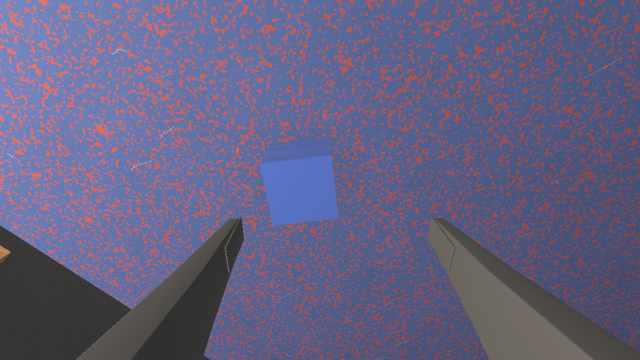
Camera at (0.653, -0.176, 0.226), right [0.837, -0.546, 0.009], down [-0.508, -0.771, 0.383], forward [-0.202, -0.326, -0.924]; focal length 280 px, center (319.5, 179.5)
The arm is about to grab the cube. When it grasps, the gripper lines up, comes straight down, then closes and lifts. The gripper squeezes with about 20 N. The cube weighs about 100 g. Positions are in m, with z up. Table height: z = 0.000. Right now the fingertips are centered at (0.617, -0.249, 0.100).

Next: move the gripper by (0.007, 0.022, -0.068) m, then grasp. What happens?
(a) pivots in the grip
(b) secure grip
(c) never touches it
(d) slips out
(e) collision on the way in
b

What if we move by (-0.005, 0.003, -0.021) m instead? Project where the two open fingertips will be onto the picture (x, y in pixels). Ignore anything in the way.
(242, 208) and (406, 208)

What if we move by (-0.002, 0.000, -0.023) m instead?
(250, 209) and (412, 208)

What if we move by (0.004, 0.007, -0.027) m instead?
(252, 192) and (414, 192)

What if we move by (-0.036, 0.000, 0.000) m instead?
(191, 259) and (369, 258)
